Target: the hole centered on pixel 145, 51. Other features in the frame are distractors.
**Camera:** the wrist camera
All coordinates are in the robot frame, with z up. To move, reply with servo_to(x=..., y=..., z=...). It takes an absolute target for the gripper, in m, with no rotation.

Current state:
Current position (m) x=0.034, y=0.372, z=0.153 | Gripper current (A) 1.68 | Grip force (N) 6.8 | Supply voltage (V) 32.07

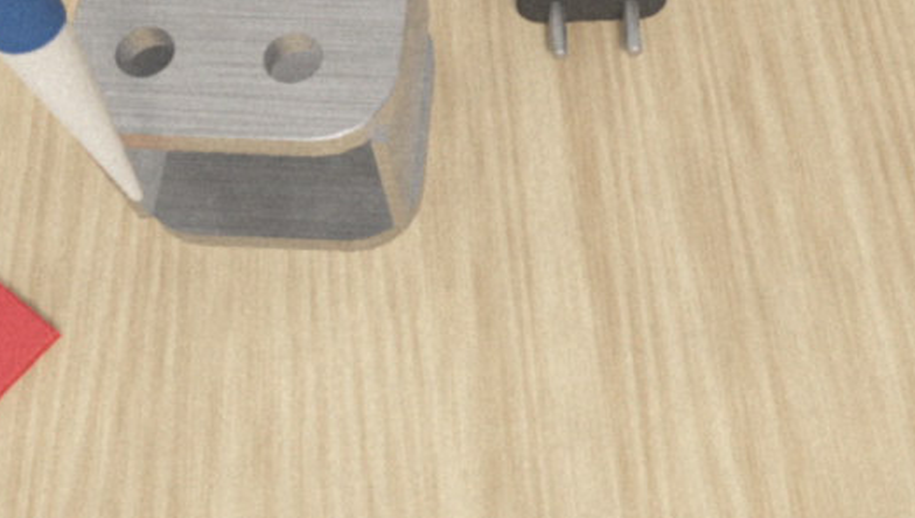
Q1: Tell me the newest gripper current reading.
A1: 1.68 A

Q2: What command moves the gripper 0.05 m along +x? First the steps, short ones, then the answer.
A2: Now at x=0.034, y=0.372, z=0.153
Move by x=0.050, y=0.000, z=0.000
x: 0.034 + 0.050 = 0.084
y: 0.372 + 0.000 = 0.372
z: 0.153 + 0.000 = 0.153
So: servo_to(x=0.084, y=0.372, z=0.153)

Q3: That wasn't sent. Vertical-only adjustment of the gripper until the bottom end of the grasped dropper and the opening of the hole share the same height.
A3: servo_to(x=0.034, y=0.372, z=0.135)
